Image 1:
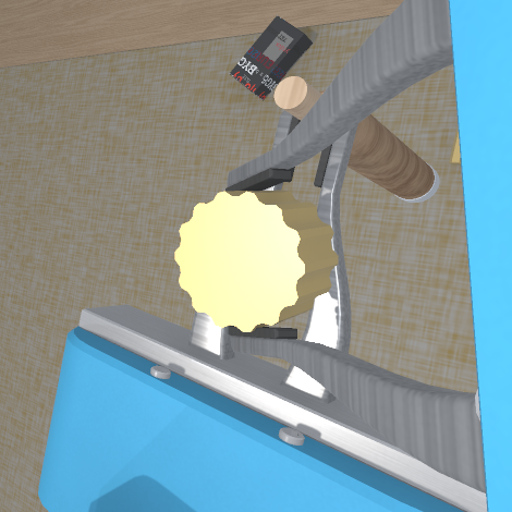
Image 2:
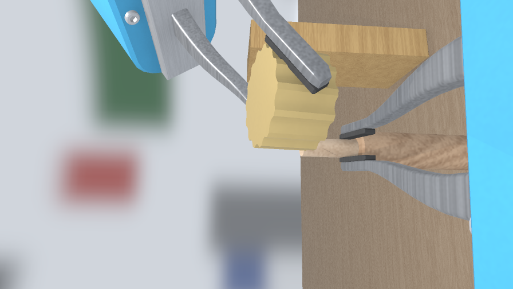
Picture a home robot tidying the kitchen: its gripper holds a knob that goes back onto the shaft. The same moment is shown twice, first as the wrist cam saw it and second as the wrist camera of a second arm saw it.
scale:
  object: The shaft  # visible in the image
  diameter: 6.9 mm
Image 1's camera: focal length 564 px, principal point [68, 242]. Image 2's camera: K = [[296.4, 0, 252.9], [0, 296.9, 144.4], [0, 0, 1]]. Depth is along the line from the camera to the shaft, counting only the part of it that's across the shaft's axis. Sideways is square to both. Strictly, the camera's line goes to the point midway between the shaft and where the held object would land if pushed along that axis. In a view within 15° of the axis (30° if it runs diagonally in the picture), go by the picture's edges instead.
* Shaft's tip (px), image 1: [290, 92]
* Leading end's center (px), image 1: [271, 254]
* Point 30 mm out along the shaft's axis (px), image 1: [220, 41]
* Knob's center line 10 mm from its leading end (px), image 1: [245, 259]
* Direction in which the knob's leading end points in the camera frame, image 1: [0.71, -0.08, 0.70]
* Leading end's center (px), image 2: [311, 102]
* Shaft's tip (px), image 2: [301, 147]
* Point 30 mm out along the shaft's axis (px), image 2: [220, 144]
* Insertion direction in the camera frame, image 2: [0.99, 0.04, 0.11]
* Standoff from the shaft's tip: 7 mm
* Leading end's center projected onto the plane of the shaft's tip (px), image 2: [336, 103]
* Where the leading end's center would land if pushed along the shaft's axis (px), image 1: [284, 256]
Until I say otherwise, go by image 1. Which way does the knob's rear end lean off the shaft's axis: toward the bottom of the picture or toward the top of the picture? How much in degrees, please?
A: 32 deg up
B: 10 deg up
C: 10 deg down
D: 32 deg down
C
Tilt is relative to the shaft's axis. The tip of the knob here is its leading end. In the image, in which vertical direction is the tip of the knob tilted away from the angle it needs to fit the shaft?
Up
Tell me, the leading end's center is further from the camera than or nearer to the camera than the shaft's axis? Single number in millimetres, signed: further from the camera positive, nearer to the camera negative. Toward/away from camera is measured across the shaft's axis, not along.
-16
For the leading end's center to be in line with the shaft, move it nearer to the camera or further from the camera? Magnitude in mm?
16 mm further
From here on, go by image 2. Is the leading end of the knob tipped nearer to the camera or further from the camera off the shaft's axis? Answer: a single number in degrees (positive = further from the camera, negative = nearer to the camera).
10
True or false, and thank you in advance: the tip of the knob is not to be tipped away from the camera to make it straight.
True
